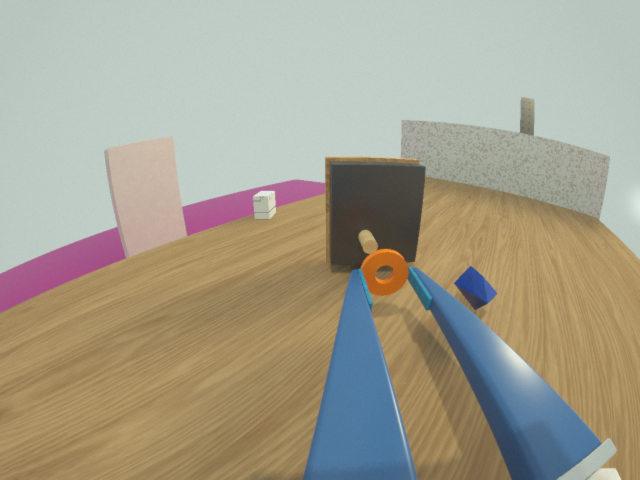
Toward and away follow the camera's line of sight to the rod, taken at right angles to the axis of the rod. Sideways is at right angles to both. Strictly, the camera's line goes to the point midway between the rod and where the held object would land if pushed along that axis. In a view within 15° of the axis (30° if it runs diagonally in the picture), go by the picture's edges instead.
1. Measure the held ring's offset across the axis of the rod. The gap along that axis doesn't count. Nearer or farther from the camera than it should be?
nearer
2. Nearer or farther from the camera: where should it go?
farther
